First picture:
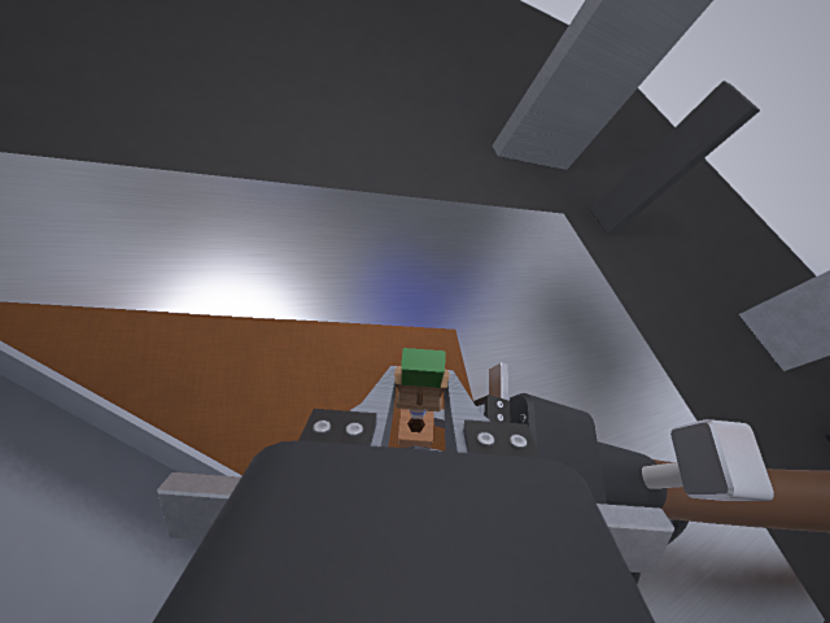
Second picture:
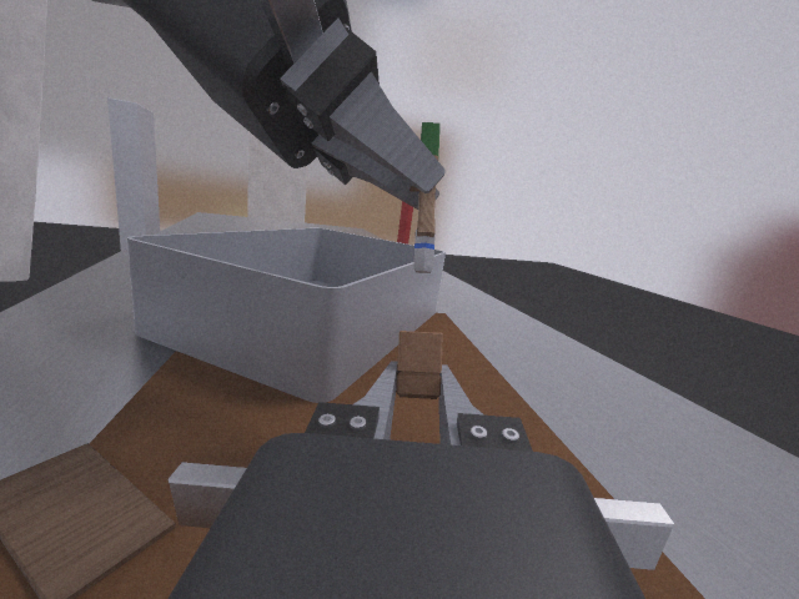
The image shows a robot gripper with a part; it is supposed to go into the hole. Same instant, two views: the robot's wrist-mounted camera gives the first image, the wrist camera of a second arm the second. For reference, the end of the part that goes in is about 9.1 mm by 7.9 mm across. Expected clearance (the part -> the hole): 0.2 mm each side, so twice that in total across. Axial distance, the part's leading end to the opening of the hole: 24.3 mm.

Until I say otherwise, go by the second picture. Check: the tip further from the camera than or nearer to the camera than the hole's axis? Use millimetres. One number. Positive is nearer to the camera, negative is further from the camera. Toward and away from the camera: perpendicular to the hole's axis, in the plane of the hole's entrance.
0.0
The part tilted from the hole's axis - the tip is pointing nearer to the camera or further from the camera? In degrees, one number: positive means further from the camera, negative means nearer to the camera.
0
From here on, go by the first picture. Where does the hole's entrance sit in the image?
(416, 424)
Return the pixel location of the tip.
(417, 411)
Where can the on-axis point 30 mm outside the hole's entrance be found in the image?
(418, 407)
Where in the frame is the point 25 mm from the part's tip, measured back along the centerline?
(419, 394)
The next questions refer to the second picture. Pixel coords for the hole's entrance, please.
(420, 331)
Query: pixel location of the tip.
(423, 272)
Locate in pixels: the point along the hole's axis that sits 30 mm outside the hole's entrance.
(423, 258)
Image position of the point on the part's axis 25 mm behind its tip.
(426, 212)
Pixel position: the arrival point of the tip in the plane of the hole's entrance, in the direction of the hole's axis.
(420, 331)
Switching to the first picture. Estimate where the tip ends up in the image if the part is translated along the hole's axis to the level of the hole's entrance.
(416, 424)
